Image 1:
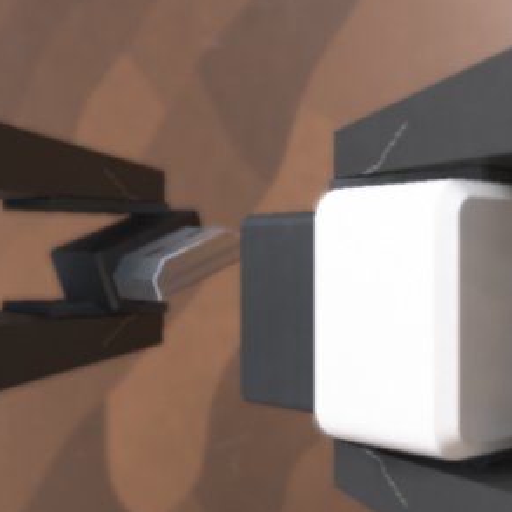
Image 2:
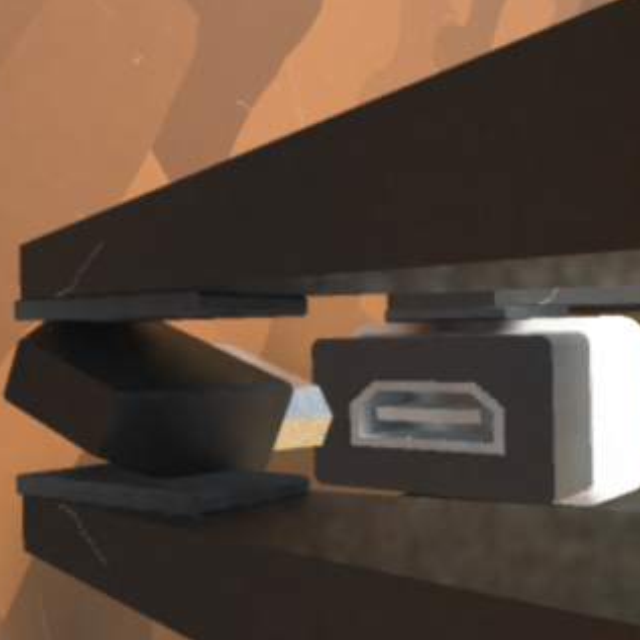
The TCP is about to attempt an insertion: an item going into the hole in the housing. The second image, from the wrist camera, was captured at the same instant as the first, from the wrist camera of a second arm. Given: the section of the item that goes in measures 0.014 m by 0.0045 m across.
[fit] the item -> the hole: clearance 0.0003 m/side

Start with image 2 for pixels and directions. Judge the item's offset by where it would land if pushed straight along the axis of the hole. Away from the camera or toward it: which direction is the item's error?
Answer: Away from the camera.
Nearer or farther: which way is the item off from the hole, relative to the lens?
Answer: Farther
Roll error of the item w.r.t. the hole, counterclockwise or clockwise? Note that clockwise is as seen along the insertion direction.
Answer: clockwise
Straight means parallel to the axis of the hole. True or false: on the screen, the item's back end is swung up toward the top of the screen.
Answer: True
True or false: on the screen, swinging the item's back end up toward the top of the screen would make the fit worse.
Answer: True
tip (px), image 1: (201, 260)
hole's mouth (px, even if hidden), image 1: (346, 304)
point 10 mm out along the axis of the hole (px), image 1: (278, 301)
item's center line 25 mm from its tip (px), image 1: (94, 254)
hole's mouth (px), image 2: (423, 415)
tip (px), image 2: (266, 388)
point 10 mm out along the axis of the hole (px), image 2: (376, 423)
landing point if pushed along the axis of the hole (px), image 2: (404, 374)
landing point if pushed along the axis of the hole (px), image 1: (361, 259)
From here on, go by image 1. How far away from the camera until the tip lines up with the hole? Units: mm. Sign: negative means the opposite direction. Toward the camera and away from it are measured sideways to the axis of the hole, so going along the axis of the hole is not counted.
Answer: -1.9
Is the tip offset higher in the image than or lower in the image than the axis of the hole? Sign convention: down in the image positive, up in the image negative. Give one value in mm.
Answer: -4.4
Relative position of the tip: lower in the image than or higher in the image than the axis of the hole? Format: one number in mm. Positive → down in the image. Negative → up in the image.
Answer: -4.4
